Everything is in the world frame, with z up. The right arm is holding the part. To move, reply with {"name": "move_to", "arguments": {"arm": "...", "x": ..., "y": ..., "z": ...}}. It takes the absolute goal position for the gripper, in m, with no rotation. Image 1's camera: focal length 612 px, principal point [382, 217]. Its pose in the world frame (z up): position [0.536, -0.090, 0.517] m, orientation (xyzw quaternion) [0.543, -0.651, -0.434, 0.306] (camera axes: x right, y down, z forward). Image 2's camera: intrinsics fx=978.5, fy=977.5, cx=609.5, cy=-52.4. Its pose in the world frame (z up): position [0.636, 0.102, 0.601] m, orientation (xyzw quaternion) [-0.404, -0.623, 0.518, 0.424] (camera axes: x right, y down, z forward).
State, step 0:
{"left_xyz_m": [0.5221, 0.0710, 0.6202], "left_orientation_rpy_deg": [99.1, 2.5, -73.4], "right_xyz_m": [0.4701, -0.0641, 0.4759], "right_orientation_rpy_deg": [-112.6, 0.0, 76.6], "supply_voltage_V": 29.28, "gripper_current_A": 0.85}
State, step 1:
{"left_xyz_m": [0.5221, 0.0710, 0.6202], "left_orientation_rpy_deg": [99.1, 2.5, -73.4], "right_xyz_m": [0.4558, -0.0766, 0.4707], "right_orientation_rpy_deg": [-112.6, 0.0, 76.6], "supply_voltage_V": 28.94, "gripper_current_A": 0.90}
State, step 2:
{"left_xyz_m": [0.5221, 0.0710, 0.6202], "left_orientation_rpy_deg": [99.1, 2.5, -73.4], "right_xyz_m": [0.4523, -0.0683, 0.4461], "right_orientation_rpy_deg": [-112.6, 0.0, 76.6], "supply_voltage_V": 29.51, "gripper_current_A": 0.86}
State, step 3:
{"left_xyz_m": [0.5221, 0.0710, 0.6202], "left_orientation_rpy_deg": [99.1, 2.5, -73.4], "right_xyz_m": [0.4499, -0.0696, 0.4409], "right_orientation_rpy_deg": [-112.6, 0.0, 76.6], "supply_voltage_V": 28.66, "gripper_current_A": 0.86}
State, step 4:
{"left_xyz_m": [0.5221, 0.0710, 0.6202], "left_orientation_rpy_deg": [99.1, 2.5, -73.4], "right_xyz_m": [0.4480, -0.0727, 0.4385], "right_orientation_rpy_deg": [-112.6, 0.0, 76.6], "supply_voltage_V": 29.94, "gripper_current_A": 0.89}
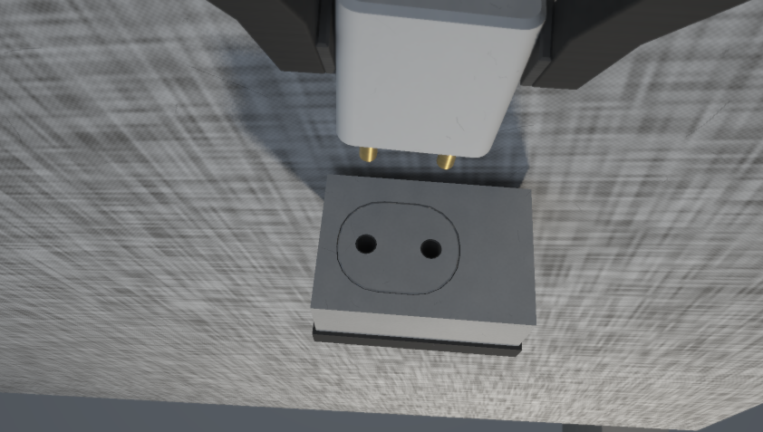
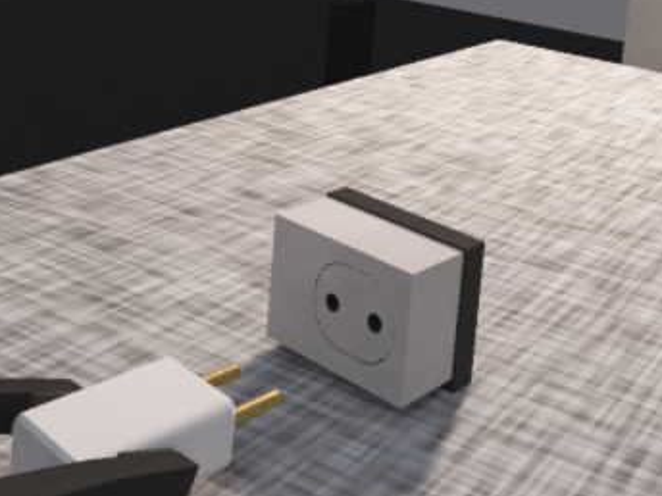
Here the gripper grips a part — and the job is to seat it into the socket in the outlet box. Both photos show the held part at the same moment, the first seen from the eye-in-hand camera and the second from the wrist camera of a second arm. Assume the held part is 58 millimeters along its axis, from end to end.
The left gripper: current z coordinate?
0.6202
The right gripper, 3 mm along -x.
{"name": "move_to", "arguments": {"arm": "right", "x": 0.4450, "y": -0.0727, "z": 0.4385}}
